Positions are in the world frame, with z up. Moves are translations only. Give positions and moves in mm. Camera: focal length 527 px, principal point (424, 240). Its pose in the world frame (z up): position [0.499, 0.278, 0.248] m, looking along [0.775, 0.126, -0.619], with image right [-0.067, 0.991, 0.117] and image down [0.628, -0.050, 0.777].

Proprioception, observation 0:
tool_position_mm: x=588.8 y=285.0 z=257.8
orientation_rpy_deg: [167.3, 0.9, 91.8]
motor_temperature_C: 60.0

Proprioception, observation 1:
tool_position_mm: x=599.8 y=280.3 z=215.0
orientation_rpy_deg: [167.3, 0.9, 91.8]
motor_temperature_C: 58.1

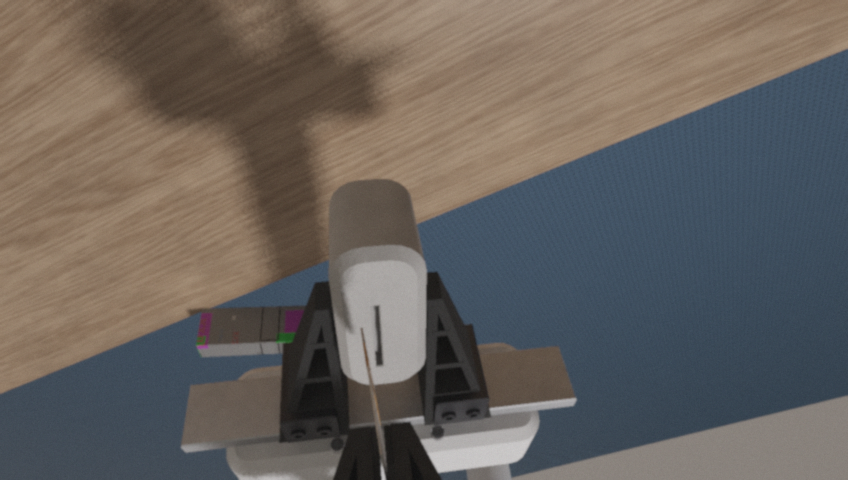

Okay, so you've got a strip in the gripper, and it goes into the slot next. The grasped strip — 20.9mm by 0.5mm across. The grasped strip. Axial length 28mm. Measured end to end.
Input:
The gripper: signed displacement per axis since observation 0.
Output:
x=11.0 y=-4.7 z=-42.8
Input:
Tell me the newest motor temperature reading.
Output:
58.1 C
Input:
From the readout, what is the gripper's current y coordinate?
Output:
280.3 mm
